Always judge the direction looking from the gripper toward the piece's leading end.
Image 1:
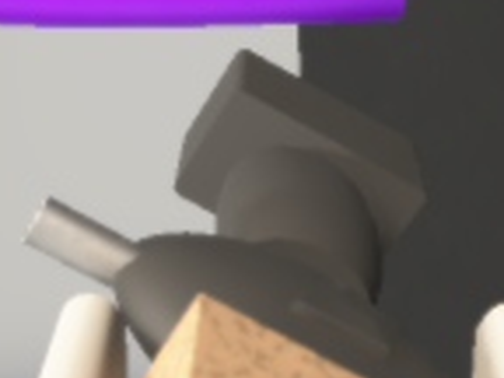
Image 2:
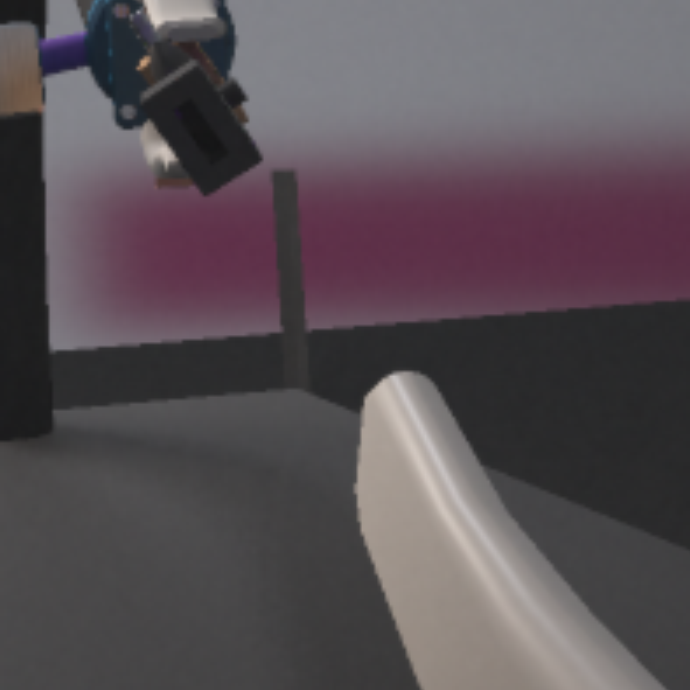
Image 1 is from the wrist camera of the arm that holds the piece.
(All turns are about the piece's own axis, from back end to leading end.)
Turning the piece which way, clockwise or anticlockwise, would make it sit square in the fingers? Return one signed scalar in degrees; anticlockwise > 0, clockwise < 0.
31

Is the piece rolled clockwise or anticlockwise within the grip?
Clockwise
